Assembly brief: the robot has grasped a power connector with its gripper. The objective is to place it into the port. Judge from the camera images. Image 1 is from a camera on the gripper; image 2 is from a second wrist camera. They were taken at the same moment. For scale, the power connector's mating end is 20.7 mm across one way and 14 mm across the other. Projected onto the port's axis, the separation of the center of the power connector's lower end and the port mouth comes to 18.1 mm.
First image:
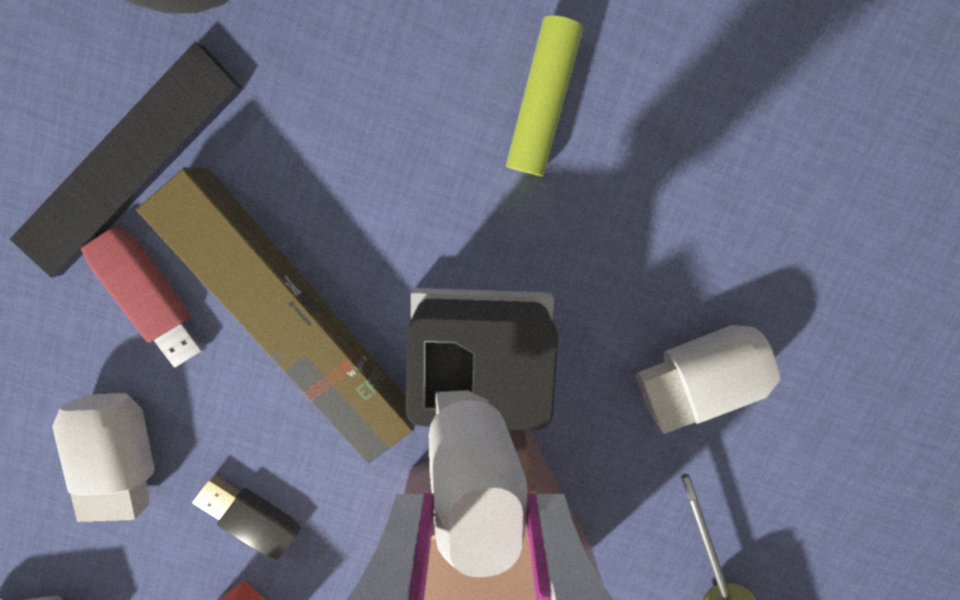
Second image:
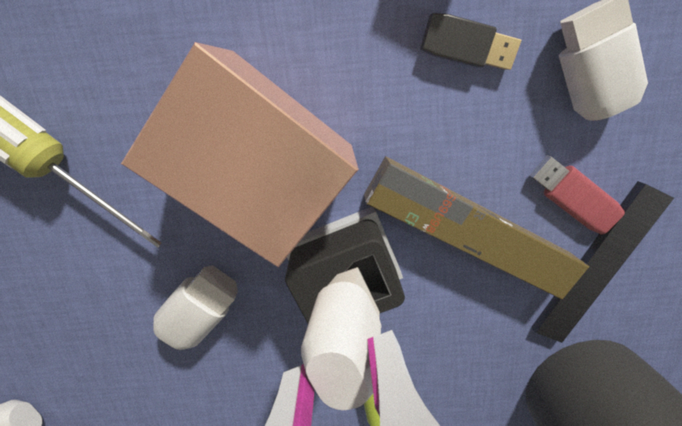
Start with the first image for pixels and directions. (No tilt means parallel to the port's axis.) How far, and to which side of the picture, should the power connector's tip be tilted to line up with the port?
8° to the right
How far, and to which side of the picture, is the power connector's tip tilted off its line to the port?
8° to the left
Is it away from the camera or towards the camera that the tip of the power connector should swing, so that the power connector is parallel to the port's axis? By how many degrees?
Away, 2 degrees
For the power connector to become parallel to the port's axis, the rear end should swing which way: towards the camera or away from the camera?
Towards
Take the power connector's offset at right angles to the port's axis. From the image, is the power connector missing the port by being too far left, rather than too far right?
No
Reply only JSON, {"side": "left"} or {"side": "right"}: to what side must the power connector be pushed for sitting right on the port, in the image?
{"side": "left"}
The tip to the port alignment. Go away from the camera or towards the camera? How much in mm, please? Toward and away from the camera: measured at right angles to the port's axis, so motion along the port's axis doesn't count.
Towards, 7 mm
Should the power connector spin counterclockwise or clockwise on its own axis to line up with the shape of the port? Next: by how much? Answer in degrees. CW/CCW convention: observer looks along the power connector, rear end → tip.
Clockwise, 2 degrees
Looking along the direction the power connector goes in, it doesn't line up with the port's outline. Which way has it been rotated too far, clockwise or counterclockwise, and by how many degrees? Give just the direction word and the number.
counterclockwise 2
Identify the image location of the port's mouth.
[448, 376]
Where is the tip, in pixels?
[462, 425]
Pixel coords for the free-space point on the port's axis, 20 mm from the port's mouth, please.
[444, 403]
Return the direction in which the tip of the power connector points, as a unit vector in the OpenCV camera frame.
[-0.14, -0.27, 0.95]
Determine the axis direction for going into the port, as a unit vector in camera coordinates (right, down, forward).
[0.00, -0.22, 0.97]
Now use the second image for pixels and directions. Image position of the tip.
[351, 295]
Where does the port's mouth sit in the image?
[366, 281]
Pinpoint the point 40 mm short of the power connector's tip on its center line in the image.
[338, 374]
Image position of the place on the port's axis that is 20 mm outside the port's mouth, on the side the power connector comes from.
[370, 308]
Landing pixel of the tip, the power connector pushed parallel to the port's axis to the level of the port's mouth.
[349, 271]
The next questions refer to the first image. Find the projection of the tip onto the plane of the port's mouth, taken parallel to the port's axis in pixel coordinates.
[464, 398]
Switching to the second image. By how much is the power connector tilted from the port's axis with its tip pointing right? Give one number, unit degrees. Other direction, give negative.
8
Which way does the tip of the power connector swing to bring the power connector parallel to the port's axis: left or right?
Left
